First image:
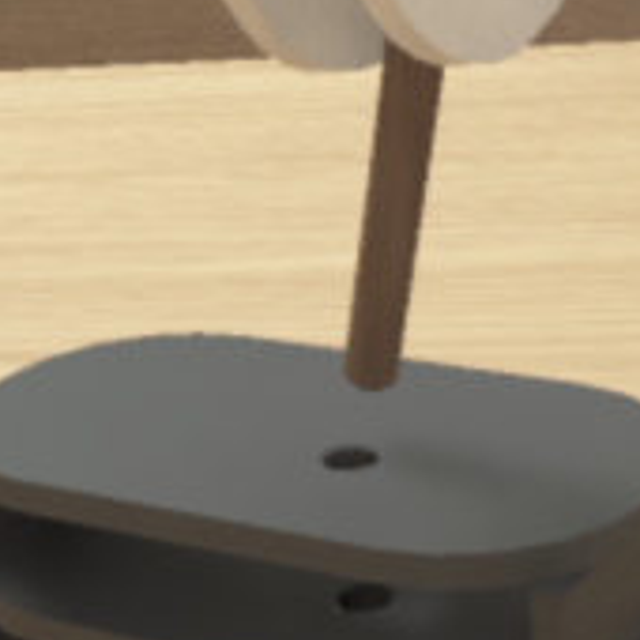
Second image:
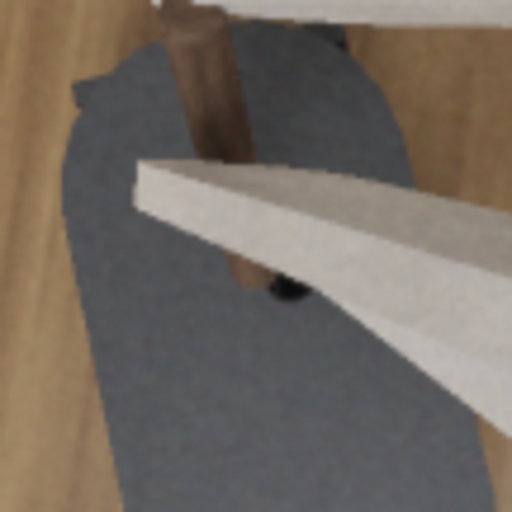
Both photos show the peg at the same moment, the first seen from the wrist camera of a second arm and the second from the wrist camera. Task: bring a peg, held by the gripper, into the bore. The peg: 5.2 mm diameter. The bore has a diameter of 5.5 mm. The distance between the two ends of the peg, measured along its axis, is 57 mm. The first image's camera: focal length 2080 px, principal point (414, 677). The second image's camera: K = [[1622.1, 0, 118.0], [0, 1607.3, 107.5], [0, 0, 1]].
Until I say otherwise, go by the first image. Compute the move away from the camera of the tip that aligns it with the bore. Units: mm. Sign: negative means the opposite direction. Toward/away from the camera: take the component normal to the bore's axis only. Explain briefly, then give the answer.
Tip at (369, 379), bore at (350, 456)
Gap along the axis ≈ 6.7 mm
Pushed straight in, it lands at (375, 445)
Its miss has a component of 8.6 px farther from the camera
Scale that way ≈ 4.27 px/mm
Offset = 8.6 / 4.27 = 2.0 mm
=> -2.0
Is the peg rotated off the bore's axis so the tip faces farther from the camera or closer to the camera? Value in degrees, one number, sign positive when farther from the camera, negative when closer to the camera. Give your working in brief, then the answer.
If it were straight, the peg would be seen about 68° from end-on
It's seen about 56° from end-on
Its rear end leans 68 - 56 = 12° closer to the camera, so its tip points farther from the camera
=> 12
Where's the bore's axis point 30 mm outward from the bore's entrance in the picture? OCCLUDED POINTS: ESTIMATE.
(320, 139)
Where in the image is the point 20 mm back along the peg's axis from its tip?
(396, 188)
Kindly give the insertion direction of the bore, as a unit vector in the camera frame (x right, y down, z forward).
[0.07, 0.86, 0.50]
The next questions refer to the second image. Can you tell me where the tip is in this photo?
(254, 269)
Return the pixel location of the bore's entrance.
(289, 274)
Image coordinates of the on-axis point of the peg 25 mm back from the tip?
(231, 176)
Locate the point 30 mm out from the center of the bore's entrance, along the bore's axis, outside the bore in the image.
(261, 257)
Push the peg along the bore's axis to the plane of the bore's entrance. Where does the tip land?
(261, 272)
